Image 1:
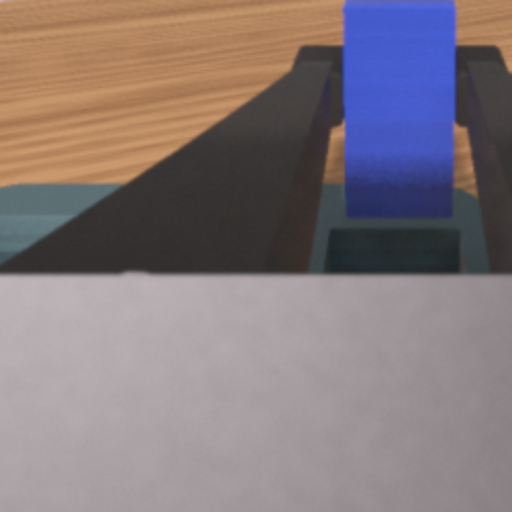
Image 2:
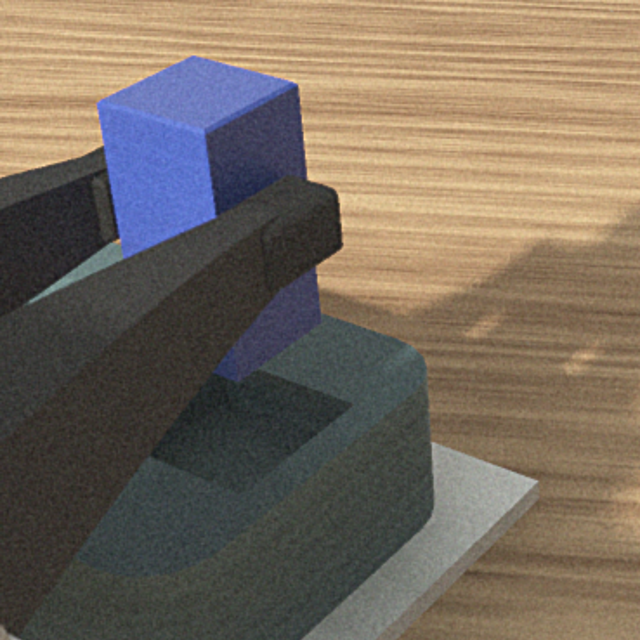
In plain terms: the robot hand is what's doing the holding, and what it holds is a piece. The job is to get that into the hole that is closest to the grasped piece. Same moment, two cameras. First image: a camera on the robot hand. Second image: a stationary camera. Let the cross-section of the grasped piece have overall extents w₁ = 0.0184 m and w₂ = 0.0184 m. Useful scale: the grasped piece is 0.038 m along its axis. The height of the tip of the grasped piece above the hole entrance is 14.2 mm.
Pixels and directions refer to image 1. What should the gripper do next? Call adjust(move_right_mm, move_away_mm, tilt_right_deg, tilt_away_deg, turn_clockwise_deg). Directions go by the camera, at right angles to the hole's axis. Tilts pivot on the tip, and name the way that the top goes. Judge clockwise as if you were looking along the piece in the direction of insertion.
adjust(-0.8, -1.6, 0, 0, 0)

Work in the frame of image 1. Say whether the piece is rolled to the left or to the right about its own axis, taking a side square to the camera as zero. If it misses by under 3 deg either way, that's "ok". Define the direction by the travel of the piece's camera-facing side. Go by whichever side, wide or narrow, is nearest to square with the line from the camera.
ok
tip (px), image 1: [399, 192]
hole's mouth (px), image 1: [394, 268]
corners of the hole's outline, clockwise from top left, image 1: [330, 228], [460, 228], [472, 315], [316, 315]
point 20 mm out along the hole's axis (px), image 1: [394, 166]
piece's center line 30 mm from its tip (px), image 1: [399, 33]
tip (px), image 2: [231, 336]
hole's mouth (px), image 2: [231, 420]
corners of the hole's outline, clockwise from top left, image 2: [103, 438], [222, 355], [355, 404], [240, 494]
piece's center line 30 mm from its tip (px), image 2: [205, 144]
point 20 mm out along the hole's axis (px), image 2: [214, 304]
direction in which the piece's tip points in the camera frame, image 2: [0.00, 0.82, 0.57]
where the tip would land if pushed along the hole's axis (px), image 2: [242, 417]
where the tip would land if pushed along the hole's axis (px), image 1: [399, 263]
